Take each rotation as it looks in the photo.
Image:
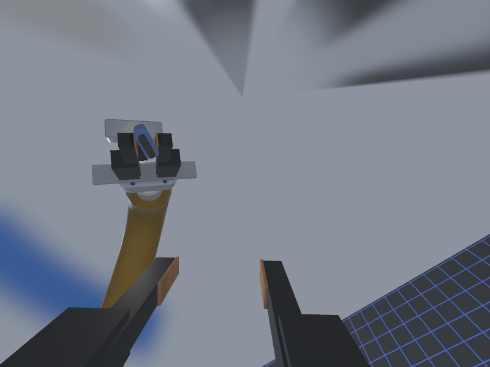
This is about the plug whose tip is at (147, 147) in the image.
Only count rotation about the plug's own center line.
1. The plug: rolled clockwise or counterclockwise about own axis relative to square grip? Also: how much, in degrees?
25.3° counterclockwise
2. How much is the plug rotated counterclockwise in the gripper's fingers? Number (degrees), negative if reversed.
25.3
